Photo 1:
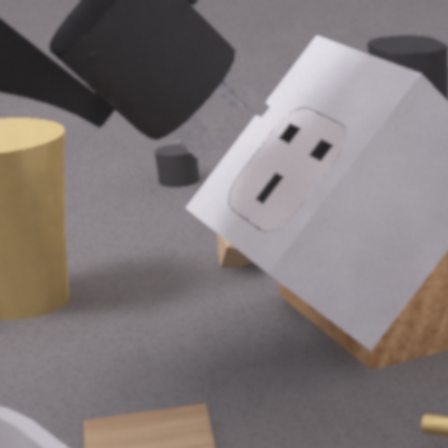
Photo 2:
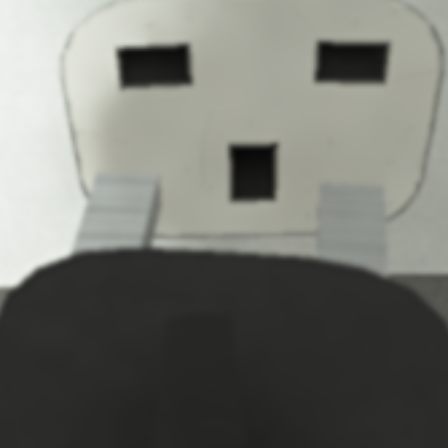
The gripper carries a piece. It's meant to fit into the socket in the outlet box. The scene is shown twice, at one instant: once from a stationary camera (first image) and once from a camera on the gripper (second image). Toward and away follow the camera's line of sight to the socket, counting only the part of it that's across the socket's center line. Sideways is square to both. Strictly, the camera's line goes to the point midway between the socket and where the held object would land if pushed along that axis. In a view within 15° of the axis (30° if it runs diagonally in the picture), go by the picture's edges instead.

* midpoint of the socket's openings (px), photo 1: (285, 167)
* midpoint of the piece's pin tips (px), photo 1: (229, 132)
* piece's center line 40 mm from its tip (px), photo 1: (118, 26)
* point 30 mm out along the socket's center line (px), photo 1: (207, 102)
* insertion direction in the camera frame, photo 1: [0.61, 0.46, 0.65]
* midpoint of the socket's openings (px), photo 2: (253, 127)
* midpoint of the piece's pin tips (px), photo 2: (240, 258)
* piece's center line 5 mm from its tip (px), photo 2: (235, 291)
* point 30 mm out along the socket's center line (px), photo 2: (266, 325)
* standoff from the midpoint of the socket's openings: 19.1 mm
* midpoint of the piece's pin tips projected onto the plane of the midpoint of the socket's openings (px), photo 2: (235, 142)
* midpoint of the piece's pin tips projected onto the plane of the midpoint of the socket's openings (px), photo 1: (277, 172)

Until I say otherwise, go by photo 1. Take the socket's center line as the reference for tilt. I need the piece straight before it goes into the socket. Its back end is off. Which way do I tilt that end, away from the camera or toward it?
Toward the camera.

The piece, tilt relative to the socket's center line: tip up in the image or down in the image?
down

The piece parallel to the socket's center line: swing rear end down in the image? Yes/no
yes

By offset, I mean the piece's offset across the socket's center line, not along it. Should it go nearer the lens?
Yes

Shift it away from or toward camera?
Toward
